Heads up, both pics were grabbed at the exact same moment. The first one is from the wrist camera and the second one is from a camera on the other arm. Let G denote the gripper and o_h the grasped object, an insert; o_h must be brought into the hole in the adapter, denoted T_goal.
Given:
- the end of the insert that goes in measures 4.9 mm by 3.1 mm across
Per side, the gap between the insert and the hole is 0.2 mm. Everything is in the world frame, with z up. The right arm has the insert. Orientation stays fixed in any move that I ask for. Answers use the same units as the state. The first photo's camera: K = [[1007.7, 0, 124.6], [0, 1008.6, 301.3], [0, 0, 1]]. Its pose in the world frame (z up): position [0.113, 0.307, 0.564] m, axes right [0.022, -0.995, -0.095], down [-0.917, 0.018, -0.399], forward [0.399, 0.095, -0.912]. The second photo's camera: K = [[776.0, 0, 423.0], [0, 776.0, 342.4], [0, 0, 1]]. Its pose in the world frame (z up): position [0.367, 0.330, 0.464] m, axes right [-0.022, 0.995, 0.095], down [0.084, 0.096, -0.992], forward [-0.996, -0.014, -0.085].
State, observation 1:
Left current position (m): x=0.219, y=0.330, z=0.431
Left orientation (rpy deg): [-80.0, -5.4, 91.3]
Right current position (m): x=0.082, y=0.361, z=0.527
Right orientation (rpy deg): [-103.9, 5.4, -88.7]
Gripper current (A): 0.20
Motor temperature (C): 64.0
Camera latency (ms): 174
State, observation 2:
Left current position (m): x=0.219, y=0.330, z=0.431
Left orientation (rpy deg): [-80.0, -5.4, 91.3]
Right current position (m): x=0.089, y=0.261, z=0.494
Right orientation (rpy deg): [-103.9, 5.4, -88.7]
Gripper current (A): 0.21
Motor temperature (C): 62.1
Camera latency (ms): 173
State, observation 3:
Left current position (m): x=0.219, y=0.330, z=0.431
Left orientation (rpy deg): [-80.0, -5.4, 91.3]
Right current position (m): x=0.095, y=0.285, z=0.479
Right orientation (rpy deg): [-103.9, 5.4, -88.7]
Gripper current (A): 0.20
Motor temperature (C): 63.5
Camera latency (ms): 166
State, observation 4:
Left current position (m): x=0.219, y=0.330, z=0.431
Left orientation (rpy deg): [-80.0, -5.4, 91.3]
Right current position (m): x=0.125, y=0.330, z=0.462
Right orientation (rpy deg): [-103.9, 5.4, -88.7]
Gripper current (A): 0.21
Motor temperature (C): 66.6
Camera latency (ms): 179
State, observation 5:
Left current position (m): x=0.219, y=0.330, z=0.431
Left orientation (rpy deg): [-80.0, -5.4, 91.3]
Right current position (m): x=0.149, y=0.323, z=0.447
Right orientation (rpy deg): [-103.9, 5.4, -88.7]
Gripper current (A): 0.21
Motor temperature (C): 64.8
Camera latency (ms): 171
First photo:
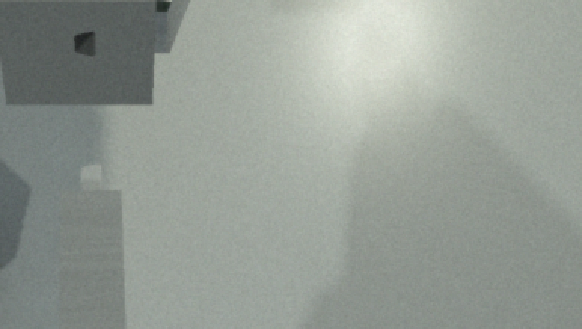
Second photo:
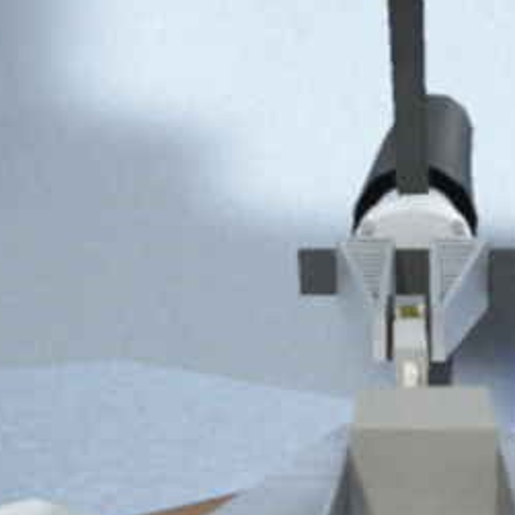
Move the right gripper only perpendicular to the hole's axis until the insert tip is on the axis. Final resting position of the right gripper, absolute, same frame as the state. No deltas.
x=0.149, y=0.325, z=0.446
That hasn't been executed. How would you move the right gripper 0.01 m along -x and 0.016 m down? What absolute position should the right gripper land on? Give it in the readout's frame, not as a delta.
x=0.139, y=0.323, z=0.431
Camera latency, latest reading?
171 ms
